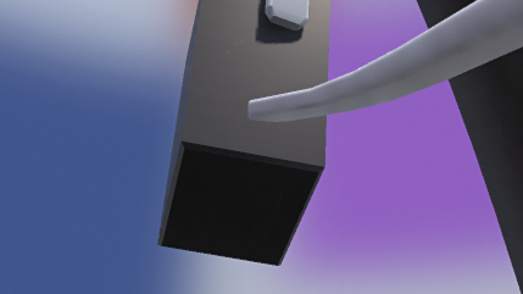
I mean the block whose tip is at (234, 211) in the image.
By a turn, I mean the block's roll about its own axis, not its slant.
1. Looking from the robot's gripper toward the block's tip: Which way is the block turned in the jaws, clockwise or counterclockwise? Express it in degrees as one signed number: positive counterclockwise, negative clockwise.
-11

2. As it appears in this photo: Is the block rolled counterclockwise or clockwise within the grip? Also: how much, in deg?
11 degrees counterclockwise

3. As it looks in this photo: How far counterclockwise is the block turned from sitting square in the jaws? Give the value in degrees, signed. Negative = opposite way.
11
